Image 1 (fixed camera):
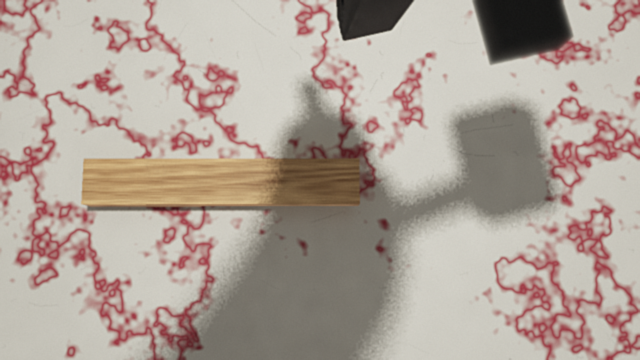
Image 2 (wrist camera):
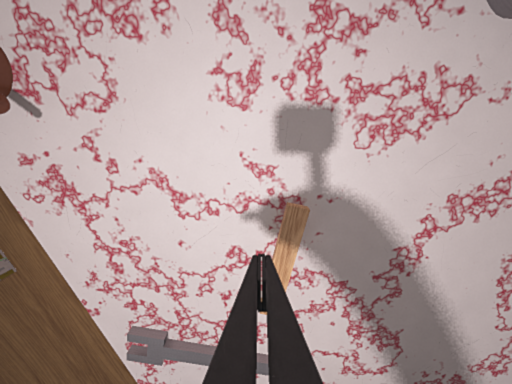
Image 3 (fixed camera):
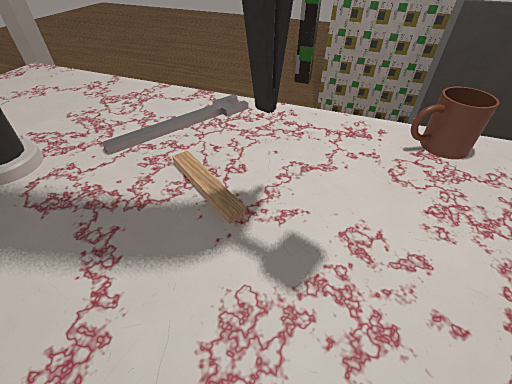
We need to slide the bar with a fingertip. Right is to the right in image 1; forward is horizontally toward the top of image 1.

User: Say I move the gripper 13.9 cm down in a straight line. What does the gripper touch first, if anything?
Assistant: The table
